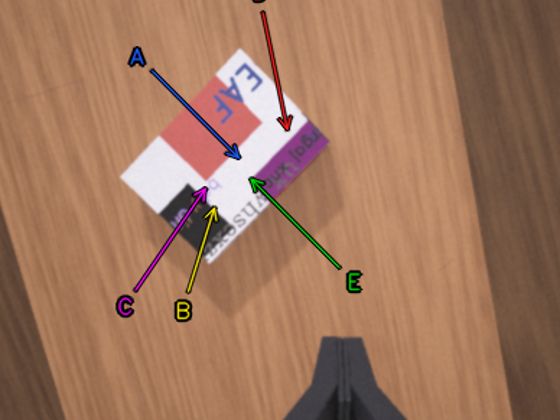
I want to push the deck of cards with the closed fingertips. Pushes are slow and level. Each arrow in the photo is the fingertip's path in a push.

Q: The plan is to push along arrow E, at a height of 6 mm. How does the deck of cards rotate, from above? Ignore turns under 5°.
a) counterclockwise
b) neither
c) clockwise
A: b
